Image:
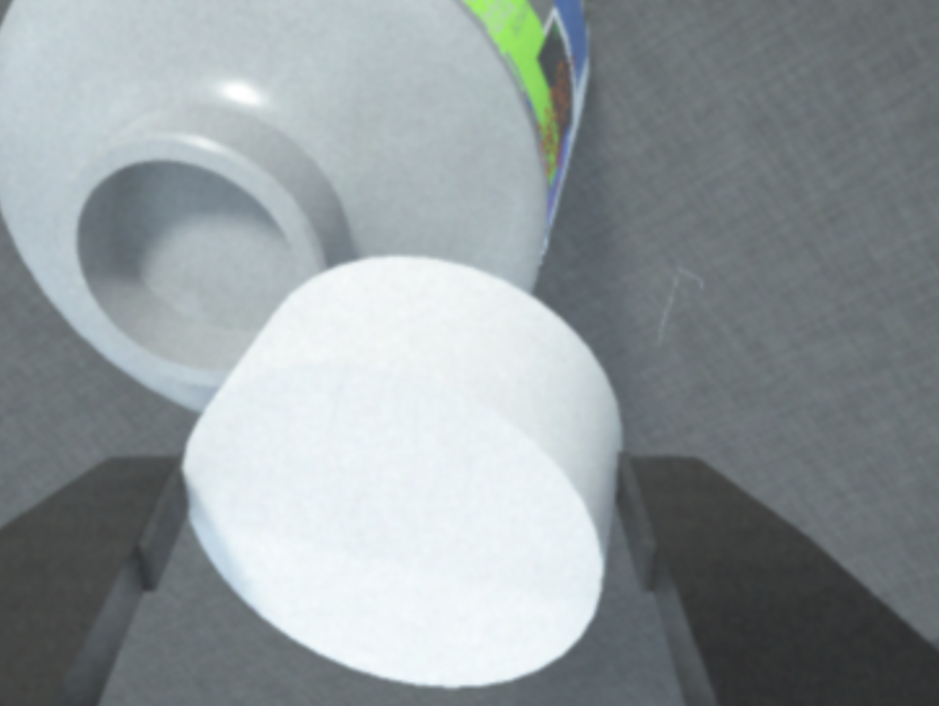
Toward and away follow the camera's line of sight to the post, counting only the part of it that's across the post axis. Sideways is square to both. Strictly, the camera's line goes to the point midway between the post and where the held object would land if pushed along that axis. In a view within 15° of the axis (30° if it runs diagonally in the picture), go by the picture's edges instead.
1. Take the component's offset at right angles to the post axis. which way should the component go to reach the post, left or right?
left
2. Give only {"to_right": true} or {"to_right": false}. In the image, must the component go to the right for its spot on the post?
{"to_right": false}
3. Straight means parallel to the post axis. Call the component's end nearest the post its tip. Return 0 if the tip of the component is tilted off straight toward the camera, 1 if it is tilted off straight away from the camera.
0
